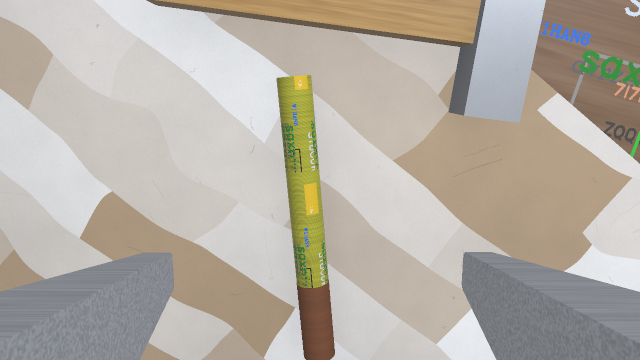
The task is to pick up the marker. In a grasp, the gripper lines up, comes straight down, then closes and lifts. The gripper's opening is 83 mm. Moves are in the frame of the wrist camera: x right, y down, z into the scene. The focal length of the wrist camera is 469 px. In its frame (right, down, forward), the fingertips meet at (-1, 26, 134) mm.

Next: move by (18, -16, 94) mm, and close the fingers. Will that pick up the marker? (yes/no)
yes

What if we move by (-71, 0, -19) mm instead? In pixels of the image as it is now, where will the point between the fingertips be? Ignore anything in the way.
(31, 284)

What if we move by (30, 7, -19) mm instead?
(438, 312)
